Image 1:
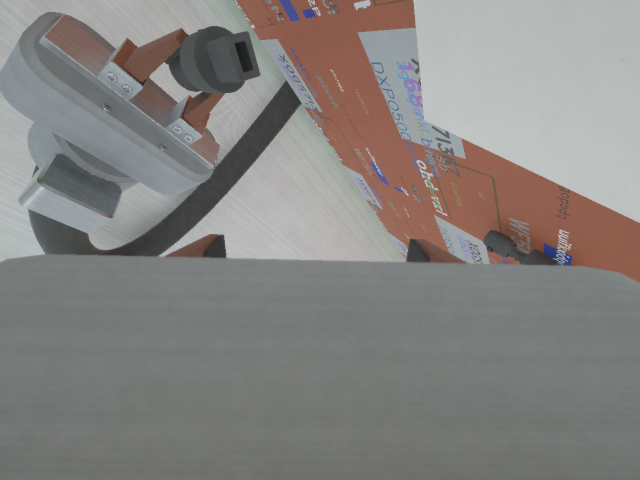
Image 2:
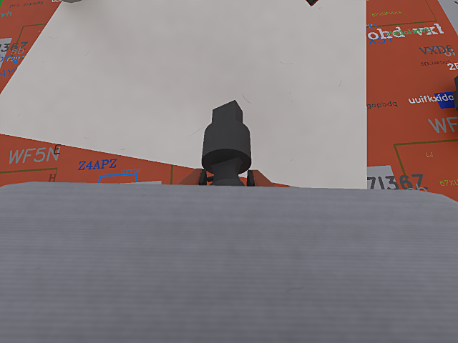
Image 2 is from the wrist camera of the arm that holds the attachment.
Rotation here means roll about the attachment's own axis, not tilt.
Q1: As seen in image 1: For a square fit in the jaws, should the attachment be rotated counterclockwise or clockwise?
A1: Counterclockwise
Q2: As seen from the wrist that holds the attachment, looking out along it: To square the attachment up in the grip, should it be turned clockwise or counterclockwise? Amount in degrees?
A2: Clockwise, 30°
